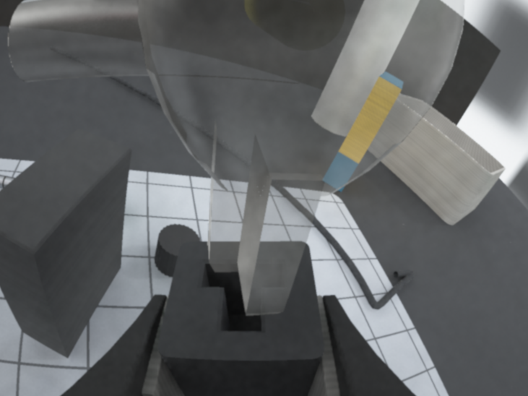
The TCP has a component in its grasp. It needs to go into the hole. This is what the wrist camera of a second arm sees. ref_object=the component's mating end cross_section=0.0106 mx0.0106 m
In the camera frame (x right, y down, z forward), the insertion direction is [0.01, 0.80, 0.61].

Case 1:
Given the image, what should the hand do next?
Tilt the component's tail end 8.2° left, pivoting on its tip. Turn it 9.4° clockwise, as seen from its tail end. Shift the component 1.7 mm left and 3.5 mm away from the camera. Then guide it straight in.
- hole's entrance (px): [242, 292]
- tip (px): [255, 282]
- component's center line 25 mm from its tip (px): [298, 60]
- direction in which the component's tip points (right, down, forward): [-0.13, 0.79, 0.60]
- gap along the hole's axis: 6.6 mm
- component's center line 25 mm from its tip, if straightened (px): [250, 57]
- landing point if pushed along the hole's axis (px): [255, 313]
